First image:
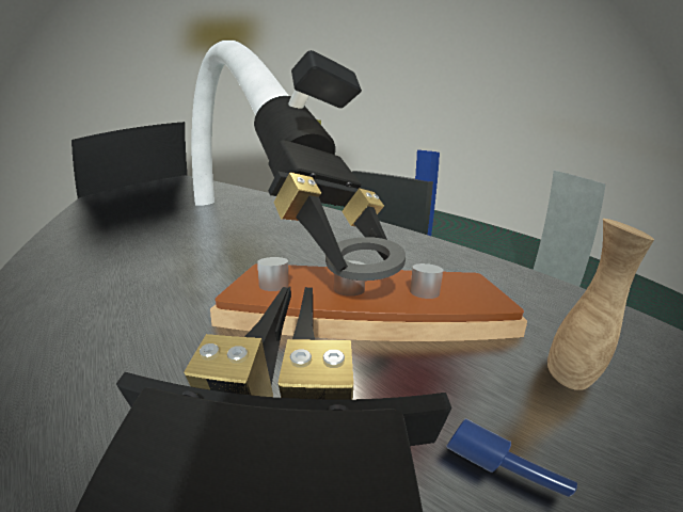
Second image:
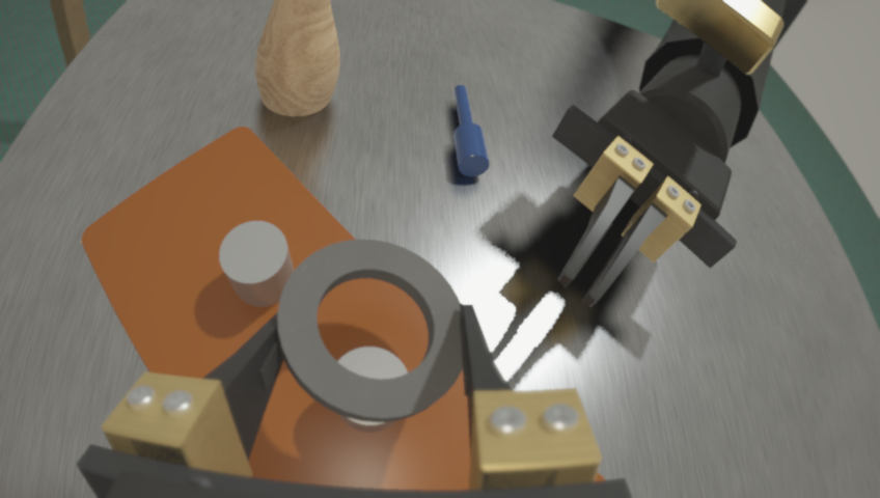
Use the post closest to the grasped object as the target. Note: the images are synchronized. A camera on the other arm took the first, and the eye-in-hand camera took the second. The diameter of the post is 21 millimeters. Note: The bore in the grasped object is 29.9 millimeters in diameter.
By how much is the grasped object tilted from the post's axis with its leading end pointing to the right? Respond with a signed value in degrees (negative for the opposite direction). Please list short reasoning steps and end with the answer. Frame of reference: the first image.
Leading end at [365, 260]
10 mm back along its center line: [365, 245]
If it were straight, that would be at [366, 244]
The difference has a component of 1.1 px to the left
At about 1.66 px/mm, that's 1.1 / 1.66 = 0.7 mm
Its back end leans asin(0.7 / 10) = 4° that way, so its leading end points to the right
=> 4
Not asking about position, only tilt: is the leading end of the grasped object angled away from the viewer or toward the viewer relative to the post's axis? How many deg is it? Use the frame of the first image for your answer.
12° away
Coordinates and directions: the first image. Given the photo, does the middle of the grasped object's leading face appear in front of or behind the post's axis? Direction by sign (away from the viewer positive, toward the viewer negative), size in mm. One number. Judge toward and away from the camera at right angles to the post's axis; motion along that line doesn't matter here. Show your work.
The first image: leading end at [365, 260], post at [350, 264]
The second image: leading end at [372, 329], post at [370, 385]
Let g be the gap along the axis, d the offset away from the first image's camera, and s the offset to the right in the first image
s ≈ 9.5 mm
In the first image it looks 3.4 mm out along the axis: 0.96 g + 0.29 d - 0.01 s = 3.4
In the second image it looks 14.3 mm out along the axis: 0.21 g - 0.69 d + 0.7 s = 14.3
Solving: g = 6.4 mm, d = -9.1 mm
=> -9.1
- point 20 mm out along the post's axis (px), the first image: [351, 234]
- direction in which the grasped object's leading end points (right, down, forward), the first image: [0.06, 0.89, 0.45]
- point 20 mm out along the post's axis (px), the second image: [371, 365]
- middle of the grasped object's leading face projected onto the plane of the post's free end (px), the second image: [372, 337]
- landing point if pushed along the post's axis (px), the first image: [364, 270]
